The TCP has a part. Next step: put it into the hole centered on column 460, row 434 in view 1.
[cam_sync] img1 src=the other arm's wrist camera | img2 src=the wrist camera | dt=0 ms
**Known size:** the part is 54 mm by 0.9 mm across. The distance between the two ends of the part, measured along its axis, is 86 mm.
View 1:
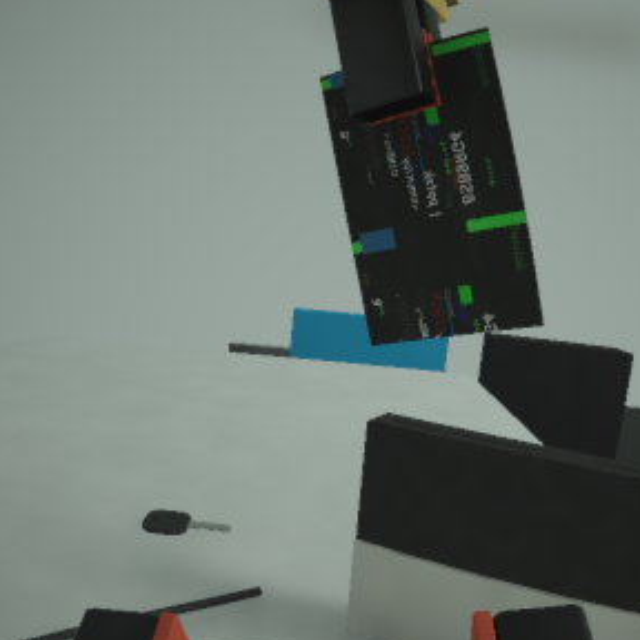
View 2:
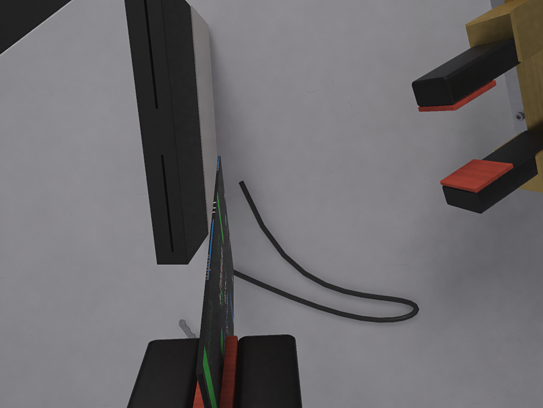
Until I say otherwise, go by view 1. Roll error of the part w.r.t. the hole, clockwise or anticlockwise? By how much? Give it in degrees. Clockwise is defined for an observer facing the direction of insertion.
Anticlockwise, 1 deg

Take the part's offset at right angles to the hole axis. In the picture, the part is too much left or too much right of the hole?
Too much left

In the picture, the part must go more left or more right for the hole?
More right

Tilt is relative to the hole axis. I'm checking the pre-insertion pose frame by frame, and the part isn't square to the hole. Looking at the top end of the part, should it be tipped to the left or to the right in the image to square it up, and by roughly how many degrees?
To the right, about 17°

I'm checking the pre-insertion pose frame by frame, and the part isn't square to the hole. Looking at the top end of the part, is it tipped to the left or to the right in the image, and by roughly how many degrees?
To the left, about 17°

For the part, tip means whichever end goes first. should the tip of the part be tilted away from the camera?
no

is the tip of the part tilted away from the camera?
yes

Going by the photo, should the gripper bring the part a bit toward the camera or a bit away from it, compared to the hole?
A bit away from the camera, 39.6 mm.

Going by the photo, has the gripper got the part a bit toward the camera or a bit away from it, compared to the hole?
A bit toward the camera, 39.6 mm.

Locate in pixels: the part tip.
[453, 336]

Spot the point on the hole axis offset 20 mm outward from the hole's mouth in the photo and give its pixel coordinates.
[467, 381]

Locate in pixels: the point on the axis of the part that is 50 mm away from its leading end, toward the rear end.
[422, 166]

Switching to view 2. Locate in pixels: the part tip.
[226, 217]

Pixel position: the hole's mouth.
[167, 205]

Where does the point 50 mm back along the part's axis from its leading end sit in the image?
[223, 311]

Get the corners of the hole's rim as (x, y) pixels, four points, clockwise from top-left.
[161, 157], [163, 156], [173, 250], [171, 250]

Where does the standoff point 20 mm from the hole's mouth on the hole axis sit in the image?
[152, 216]

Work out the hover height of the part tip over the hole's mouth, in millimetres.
39.9 mm

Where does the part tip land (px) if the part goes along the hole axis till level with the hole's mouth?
[240, 194]

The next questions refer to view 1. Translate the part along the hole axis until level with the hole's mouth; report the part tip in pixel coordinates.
[437, 465]

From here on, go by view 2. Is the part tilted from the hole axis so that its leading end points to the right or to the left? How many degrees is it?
Left, 9 deg

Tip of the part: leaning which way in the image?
Left

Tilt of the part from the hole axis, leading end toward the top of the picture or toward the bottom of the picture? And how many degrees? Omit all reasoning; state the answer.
Up, 14 deg

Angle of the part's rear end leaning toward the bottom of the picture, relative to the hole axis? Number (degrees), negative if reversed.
14
